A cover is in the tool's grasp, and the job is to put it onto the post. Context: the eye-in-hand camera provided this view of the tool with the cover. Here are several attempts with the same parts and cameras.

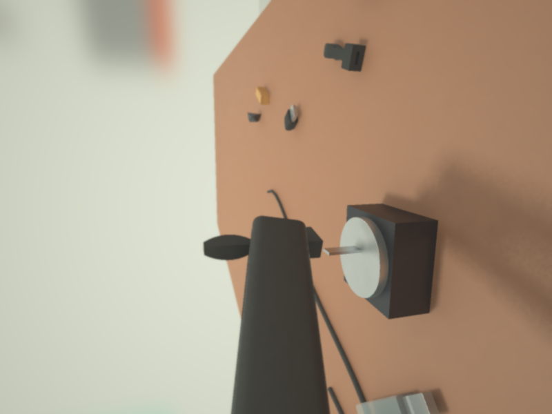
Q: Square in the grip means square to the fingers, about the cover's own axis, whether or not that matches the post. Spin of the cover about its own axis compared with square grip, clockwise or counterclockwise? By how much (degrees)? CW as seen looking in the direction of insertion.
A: Counterclockwise, 11 deg
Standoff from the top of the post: 7.3 mm

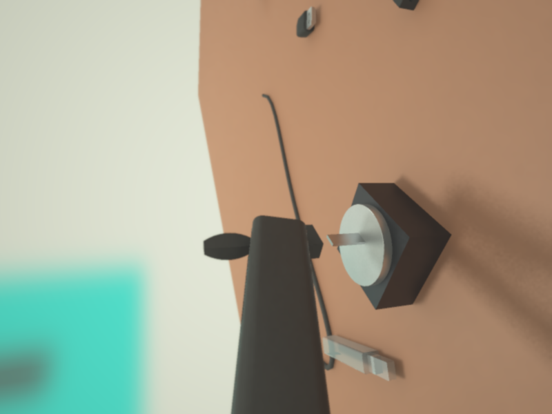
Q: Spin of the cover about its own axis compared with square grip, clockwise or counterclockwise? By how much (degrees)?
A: 0 deg
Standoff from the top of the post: 7.2 mm

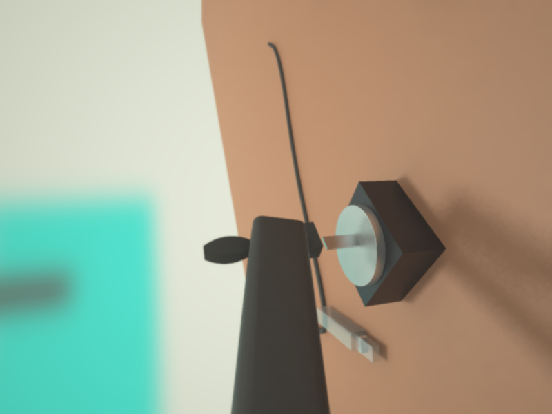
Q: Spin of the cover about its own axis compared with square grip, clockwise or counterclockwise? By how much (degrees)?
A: Clockwise, 12 deg
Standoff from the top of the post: 5.3 mm

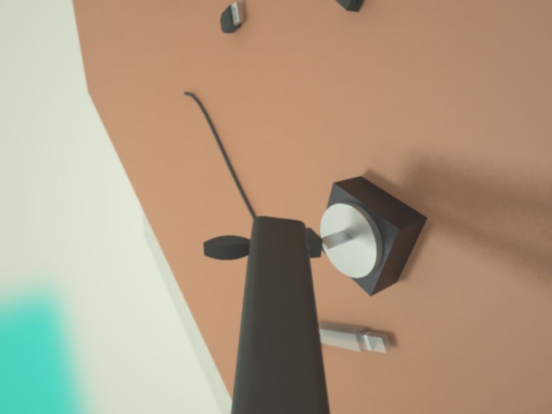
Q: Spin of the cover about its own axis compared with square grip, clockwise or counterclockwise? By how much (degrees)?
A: Counterclockwise, 15 deg
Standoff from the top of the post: 7.4 mm

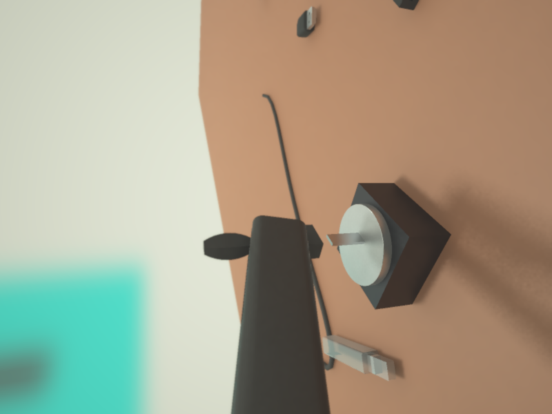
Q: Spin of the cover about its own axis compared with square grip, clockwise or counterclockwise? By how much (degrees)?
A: 0 deg
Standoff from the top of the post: 7.1 mm

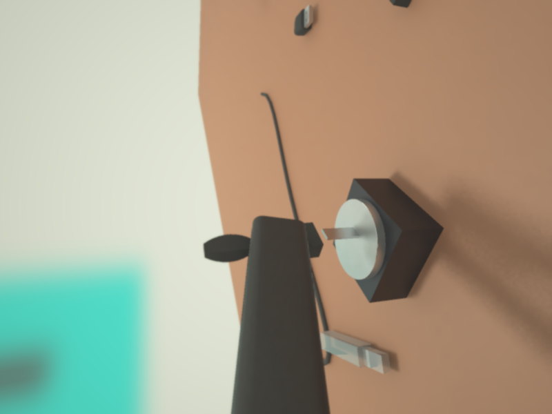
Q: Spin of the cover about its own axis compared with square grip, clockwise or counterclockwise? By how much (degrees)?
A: Clockwise, 8 deg
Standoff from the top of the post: 5.9 mm

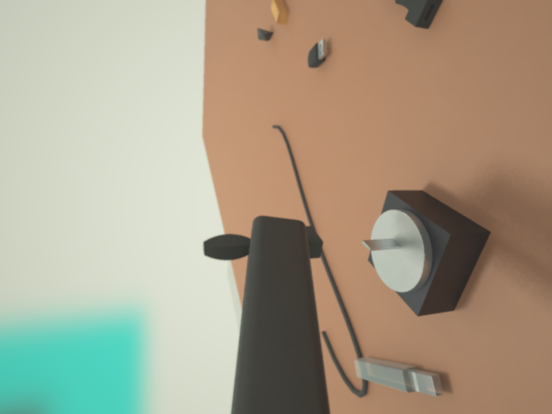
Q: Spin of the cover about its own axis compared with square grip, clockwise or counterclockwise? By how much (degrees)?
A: Counterclockwise, 7 deg
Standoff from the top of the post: 23.7 mm

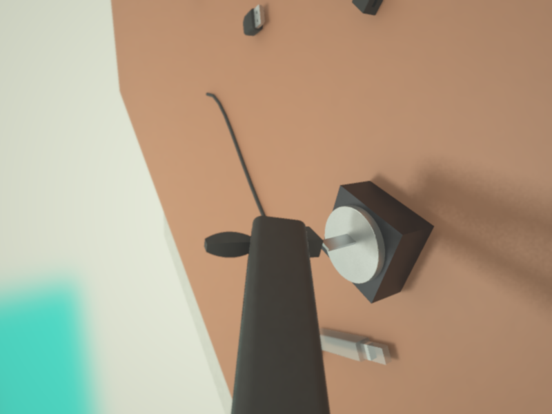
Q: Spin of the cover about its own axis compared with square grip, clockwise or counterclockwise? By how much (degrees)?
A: Counterclockwise, 10 deg
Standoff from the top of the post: 6.3 mm
